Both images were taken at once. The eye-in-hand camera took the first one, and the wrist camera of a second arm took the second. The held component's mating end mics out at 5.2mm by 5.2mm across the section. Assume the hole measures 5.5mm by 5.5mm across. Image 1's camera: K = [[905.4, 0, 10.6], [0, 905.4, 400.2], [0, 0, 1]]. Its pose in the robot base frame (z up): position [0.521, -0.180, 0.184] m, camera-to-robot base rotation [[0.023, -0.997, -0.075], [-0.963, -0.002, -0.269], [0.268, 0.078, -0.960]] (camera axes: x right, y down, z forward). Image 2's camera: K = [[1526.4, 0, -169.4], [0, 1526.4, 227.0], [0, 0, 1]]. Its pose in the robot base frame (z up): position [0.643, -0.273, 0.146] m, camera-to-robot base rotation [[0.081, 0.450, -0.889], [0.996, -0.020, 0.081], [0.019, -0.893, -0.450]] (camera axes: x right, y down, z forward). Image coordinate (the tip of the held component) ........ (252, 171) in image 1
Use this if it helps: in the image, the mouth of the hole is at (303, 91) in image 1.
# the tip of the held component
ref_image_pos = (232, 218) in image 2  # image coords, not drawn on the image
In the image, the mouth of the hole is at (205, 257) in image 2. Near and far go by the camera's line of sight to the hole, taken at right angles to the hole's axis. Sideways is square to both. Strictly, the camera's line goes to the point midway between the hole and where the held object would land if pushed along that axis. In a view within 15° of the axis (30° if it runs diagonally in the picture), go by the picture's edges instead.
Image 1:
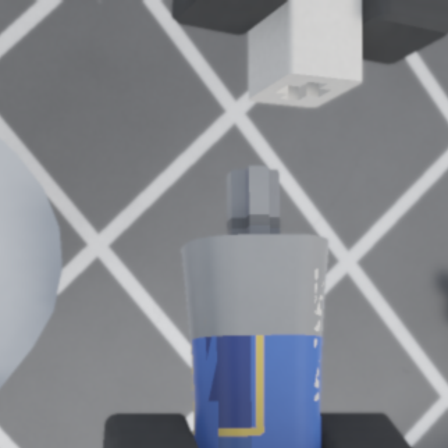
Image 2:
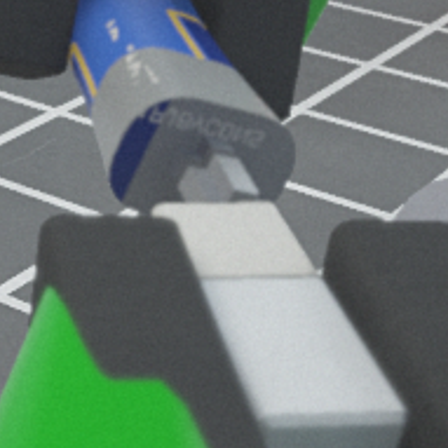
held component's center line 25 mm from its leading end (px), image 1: (255, 399)
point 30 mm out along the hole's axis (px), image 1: (303, 365)
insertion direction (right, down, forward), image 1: [0.00, -1.00, 0.00]
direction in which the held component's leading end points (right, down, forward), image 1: [0.00, -1.00, 0.03]
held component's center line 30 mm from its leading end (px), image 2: (137, 48)
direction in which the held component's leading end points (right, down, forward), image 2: [0.08, 0.54, -0.84]
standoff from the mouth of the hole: 8.6 mm
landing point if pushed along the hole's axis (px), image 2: (268, 279)
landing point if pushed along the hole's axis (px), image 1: (252, 93)
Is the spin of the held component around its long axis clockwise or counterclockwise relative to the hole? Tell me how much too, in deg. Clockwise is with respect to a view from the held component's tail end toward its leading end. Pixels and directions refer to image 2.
counterclockwise, 15.9 degrees
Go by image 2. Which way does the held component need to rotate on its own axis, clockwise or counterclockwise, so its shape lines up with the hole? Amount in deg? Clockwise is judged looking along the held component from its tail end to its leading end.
clockwise, 15.9 degrees
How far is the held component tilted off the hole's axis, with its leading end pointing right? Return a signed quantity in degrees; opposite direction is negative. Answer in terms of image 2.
-0.7
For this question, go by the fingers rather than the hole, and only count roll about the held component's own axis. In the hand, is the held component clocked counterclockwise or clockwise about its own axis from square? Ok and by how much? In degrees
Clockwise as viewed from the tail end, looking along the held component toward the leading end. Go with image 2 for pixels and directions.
counterclockwise, 2.9 degrees
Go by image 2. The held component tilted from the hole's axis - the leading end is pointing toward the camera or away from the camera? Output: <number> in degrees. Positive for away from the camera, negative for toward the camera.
+1.0
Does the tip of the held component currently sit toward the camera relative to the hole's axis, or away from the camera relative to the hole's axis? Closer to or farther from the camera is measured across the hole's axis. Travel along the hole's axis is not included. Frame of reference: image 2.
away
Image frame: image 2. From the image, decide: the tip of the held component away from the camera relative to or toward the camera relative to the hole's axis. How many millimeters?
away, 4.5 mm
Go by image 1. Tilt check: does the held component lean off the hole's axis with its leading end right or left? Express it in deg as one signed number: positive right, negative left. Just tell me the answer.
-0.6
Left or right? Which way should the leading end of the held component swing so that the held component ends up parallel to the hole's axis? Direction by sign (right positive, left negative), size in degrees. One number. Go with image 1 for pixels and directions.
+0.6
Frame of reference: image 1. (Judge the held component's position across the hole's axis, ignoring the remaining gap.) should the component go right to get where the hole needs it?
yes
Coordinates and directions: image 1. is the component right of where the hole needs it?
no
